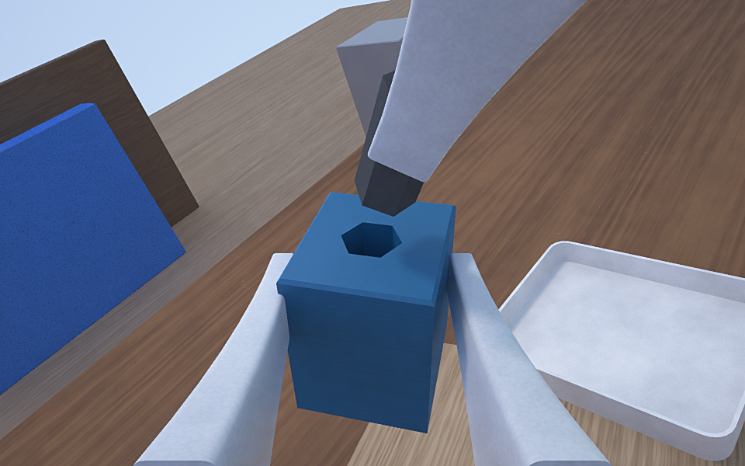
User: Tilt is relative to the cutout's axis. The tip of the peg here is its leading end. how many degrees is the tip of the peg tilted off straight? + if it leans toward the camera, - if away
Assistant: -17°
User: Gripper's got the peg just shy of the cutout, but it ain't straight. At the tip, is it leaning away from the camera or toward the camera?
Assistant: Away
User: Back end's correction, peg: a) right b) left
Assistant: b
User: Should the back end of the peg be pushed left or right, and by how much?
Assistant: Left, 13°
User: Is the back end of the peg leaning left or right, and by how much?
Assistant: Right, 13°
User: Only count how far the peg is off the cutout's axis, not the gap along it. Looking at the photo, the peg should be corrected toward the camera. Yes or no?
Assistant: Yes
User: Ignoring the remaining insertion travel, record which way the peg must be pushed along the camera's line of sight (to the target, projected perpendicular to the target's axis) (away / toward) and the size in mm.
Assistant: Toward, 2 mm
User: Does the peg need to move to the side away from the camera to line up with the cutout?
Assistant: No
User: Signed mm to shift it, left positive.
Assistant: 4 mm
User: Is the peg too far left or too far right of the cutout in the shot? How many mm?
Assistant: Right, 4 mm
